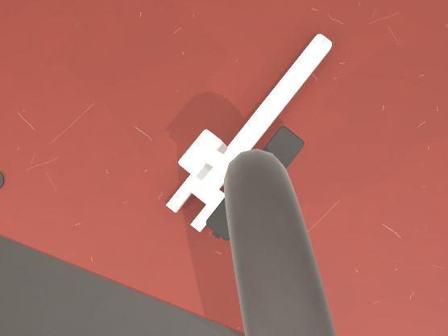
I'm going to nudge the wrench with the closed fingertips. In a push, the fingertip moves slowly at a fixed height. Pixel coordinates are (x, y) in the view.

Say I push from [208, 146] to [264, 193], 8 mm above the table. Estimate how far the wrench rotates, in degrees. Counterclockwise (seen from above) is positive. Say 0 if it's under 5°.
28
